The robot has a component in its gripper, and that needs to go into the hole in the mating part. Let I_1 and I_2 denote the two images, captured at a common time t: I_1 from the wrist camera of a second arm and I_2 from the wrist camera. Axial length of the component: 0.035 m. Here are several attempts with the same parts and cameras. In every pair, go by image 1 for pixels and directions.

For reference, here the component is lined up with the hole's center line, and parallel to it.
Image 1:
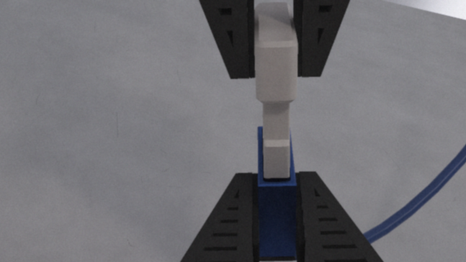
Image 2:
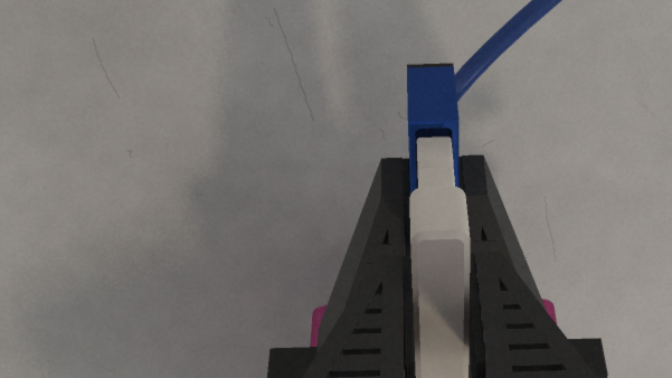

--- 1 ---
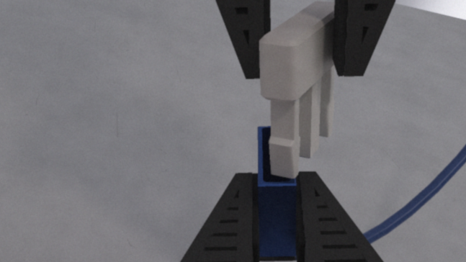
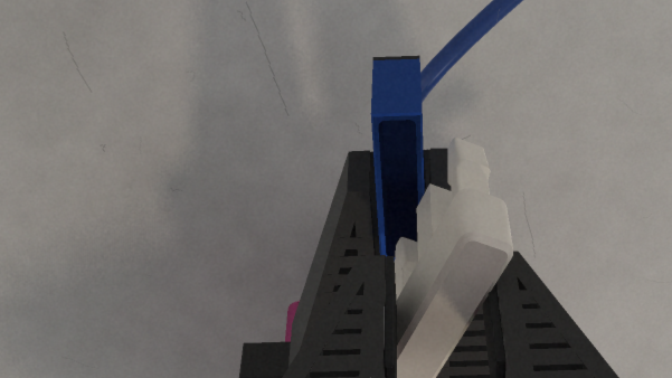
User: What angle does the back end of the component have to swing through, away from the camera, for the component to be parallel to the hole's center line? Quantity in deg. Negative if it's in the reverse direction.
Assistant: 0
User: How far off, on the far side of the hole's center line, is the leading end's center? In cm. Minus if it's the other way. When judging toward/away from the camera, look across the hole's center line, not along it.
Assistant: -0.1
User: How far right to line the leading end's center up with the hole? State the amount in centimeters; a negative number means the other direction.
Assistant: -0.7
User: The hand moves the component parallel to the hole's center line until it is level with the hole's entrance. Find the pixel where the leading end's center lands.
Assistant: [303, 154]
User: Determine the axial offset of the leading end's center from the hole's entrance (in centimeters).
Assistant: 0.1
